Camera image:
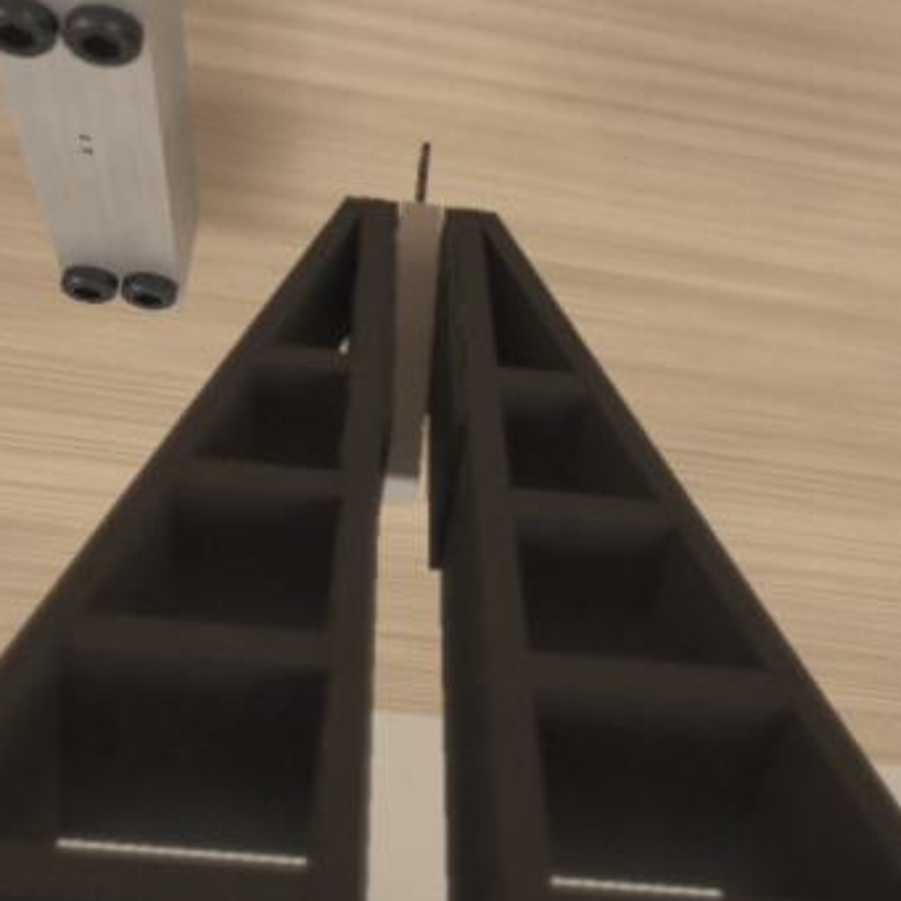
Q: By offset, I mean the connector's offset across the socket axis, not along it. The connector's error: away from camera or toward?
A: Toward the camera.

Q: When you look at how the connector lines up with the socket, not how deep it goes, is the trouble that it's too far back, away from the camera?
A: No

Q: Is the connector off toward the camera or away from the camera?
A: toward the camera

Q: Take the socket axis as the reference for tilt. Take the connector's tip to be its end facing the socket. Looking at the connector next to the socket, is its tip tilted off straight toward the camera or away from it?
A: Its tip is tilted off away from the camera.

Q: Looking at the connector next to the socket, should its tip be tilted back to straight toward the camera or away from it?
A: Its tip should be tilted back toward the camera.

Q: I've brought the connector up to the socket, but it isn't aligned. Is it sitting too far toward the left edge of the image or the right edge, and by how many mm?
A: The right edge, 31.8 mm

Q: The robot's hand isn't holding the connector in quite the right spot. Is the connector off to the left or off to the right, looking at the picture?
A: It's off to the right.
